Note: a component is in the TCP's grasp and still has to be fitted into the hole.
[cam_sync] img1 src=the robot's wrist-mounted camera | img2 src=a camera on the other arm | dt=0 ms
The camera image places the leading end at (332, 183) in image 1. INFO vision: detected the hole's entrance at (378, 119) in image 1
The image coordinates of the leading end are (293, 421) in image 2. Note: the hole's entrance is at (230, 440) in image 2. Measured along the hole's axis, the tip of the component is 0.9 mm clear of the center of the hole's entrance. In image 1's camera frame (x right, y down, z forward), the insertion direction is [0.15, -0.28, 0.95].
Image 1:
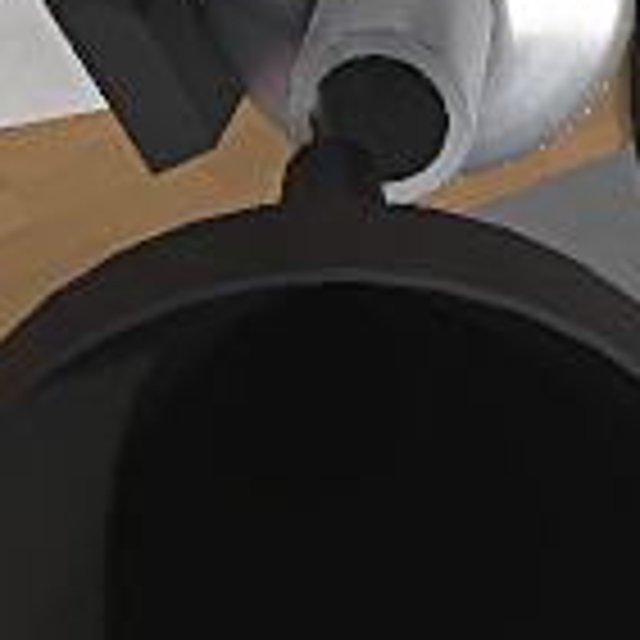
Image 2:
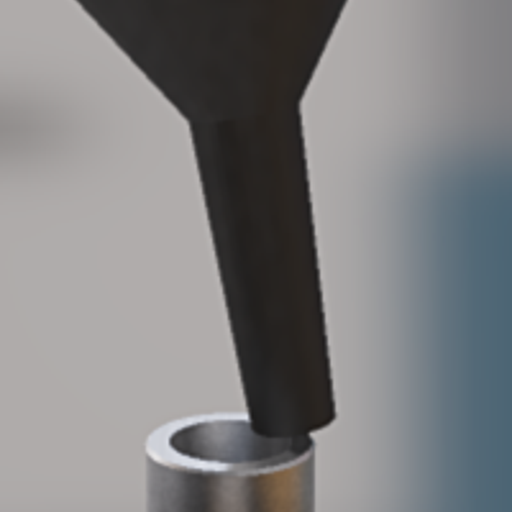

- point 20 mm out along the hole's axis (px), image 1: (353, 218)
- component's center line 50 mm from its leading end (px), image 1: (337, 448)
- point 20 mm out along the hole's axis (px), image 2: (230, 264)
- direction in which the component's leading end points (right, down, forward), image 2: [0.16, 0.97, 0.18]
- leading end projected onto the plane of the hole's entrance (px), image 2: (293, 428)
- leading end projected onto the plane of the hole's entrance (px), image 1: (333, 179)
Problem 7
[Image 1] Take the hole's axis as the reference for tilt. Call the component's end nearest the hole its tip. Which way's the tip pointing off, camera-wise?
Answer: Away from the camera.
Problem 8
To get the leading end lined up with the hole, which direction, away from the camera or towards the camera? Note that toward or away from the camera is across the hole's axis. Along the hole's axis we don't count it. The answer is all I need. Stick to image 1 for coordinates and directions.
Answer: towards
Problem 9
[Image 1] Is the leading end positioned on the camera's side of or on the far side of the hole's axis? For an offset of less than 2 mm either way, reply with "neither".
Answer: far side
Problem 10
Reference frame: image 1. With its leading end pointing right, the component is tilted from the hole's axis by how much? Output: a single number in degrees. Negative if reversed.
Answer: -7
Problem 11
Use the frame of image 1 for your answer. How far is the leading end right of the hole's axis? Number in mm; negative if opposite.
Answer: -3
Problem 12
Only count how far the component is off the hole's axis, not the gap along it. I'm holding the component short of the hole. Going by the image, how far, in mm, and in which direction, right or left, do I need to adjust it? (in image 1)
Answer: 3 mm, right
